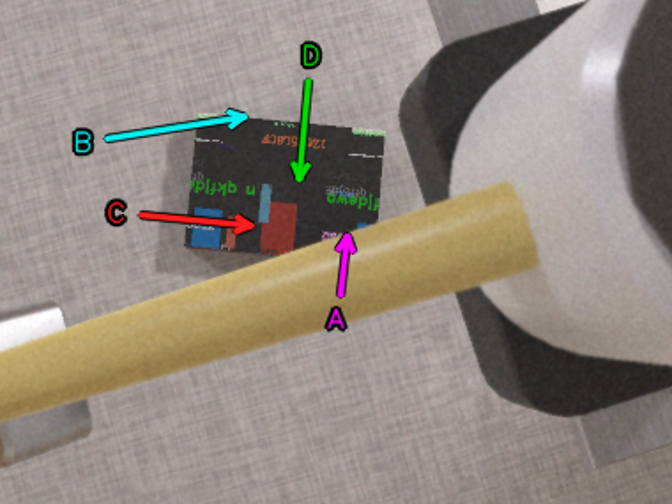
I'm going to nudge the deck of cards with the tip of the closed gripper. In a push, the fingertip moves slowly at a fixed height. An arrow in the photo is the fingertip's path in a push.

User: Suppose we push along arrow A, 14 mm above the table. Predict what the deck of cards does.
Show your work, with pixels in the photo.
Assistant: The push goes from [340, 295] to [347, 236].
In the photo, it goes mostly up.
The center of mass is at [284, 190].
The push's line passes right of the center of mass.
Pushing up, right of the center of mass, turns it counterclockwise.
Answer: It slides, and turns counterclockwise by about 20° (seen from above).
